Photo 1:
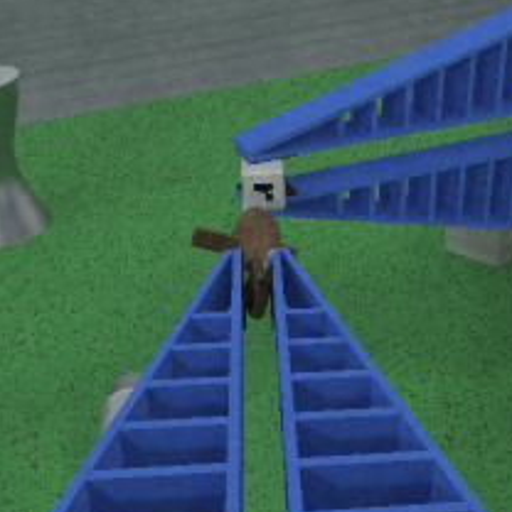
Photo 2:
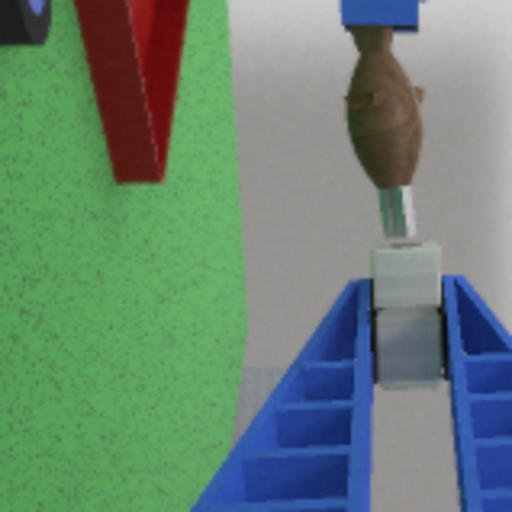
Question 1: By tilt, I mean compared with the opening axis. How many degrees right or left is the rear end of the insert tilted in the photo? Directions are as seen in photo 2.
6° left.

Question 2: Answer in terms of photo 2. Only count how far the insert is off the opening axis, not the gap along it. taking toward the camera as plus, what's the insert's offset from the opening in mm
-2.2 mm

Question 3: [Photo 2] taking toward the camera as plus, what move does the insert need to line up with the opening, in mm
+2.2 mm

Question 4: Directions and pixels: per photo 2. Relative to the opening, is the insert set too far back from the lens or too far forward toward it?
Too far back from the lens, 2.2 mm.
